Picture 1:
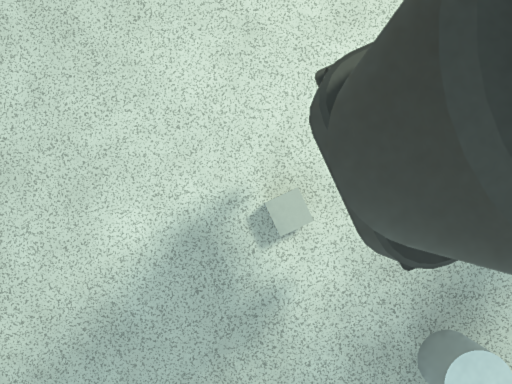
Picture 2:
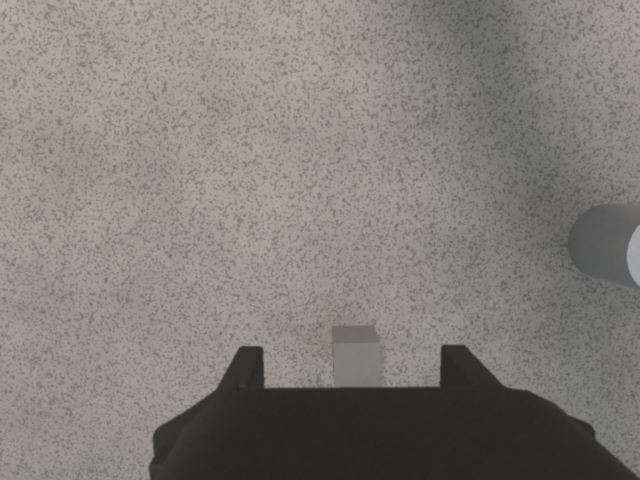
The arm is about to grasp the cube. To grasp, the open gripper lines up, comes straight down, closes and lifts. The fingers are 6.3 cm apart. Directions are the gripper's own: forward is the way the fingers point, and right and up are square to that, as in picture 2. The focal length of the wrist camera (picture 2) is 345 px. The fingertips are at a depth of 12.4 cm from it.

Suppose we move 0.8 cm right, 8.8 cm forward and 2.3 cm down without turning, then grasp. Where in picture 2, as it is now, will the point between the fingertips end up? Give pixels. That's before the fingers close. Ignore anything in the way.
(352, 336)

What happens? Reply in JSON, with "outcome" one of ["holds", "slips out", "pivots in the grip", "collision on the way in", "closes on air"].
{"outcome": "holds"}
